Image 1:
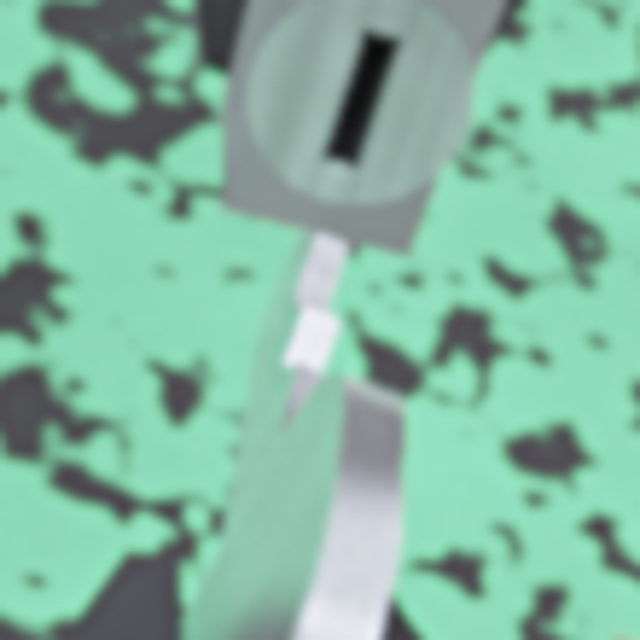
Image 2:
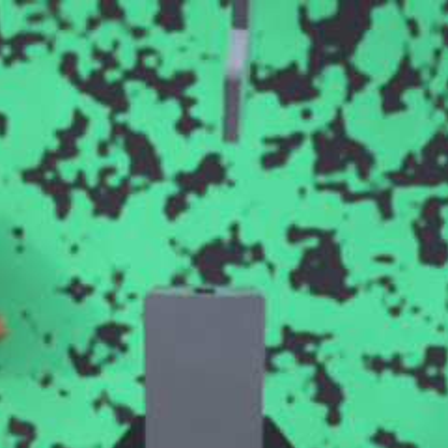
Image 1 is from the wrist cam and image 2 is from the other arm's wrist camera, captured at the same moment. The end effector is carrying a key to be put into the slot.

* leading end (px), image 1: (307,253)
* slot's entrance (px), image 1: (360,99)
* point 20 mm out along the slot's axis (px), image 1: (375,248)
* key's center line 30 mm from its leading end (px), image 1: (264,545)
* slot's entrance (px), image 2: (204,291)
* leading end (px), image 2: (230,143)
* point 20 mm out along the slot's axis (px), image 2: (205,106)
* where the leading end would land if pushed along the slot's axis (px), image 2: (228,289)
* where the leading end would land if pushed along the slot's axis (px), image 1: (302,129)
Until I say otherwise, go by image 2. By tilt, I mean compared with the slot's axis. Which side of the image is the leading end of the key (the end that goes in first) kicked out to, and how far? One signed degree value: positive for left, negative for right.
5°
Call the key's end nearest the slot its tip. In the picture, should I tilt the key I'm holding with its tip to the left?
No
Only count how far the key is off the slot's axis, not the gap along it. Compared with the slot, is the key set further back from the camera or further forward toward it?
Further back
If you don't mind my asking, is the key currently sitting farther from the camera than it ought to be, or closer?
farther
